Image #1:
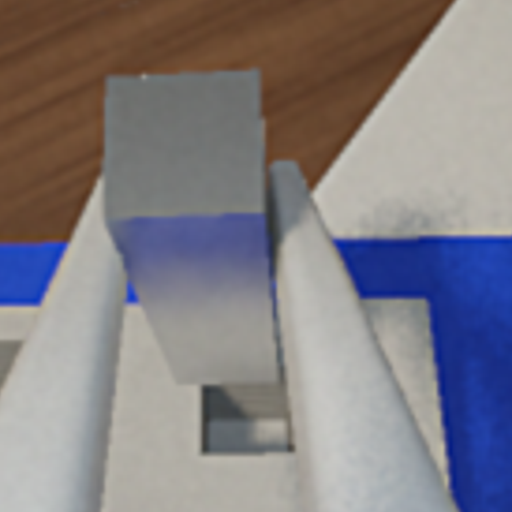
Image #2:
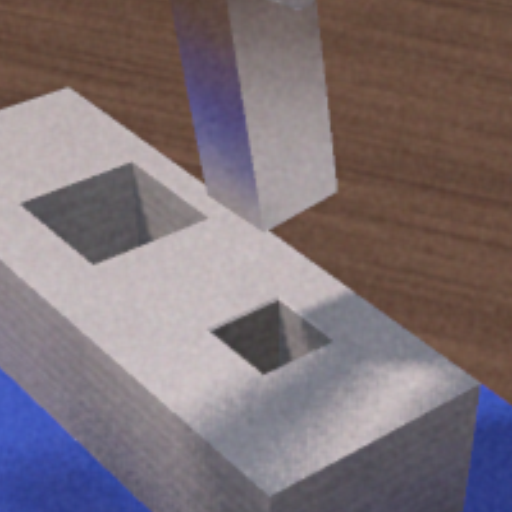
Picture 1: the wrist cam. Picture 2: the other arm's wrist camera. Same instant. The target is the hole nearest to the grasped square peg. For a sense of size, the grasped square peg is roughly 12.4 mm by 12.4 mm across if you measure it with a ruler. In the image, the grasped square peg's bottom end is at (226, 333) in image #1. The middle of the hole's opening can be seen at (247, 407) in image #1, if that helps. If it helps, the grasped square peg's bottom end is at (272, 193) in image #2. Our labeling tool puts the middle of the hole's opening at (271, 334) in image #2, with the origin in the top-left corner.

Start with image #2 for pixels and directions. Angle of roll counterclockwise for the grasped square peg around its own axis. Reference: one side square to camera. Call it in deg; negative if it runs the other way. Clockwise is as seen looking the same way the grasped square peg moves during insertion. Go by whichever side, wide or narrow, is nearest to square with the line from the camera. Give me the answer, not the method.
33

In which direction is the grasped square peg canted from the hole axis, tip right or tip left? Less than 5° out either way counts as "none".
Right

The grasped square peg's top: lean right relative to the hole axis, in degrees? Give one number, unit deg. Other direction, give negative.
-7

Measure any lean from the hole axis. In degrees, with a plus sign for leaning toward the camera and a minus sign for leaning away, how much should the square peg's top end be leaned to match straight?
-2°

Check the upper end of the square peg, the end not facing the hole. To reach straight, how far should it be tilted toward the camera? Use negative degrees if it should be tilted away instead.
-2°

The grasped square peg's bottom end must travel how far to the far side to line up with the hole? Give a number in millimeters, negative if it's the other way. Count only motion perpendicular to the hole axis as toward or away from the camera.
-3.1

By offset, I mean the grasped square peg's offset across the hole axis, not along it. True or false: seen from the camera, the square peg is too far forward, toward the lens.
False
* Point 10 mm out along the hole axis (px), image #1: (246, 381)
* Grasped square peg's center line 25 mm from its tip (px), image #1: (210, 265)
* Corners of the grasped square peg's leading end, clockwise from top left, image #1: (176, 287), (275, 283), (279, 382), (176, 385)
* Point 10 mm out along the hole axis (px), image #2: (271, 275)
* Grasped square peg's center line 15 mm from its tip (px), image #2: (256, 91)
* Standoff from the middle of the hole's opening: 21.0 mm
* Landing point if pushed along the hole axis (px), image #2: (272, 321)
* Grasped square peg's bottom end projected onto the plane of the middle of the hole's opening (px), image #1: (229, 394)
